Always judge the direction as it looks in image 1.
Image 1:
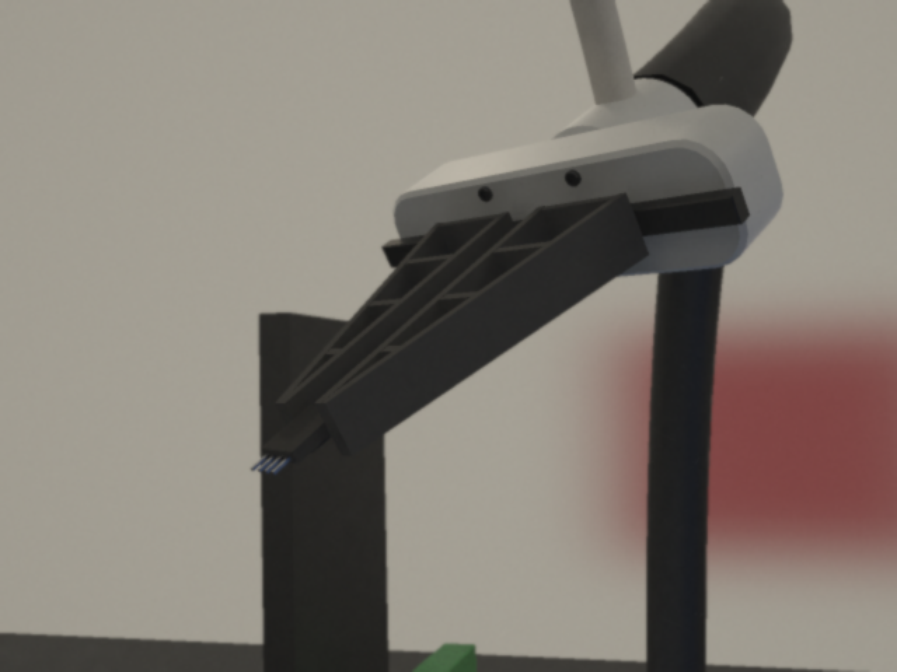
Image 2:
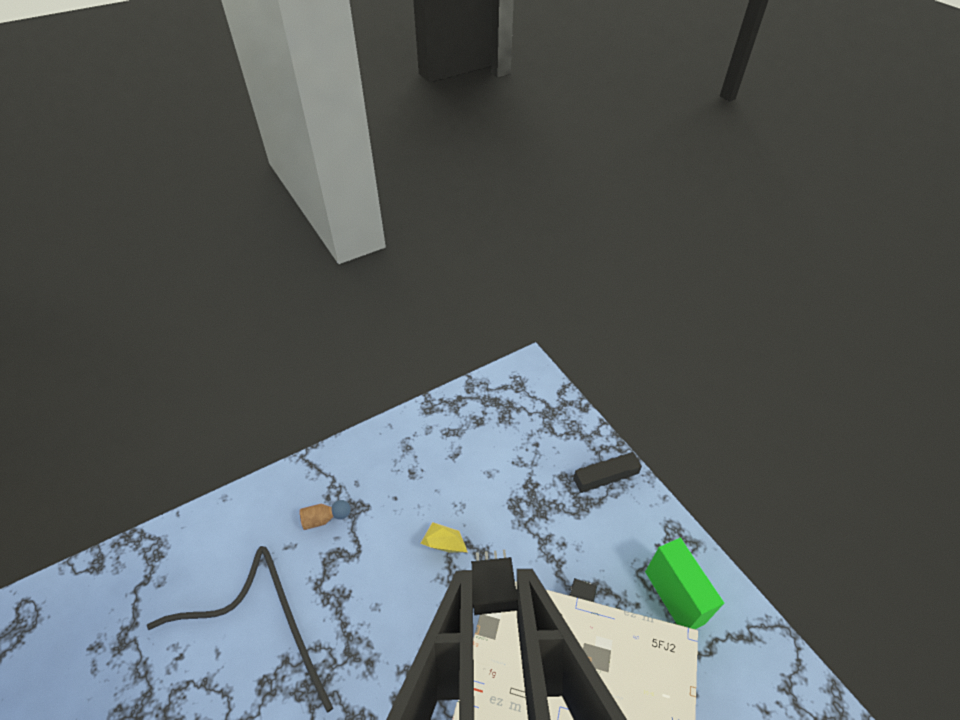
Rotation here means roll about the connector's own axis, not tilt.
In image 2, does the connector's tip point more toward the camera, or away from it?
away
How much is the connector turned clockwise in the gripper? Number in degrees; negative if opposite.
4
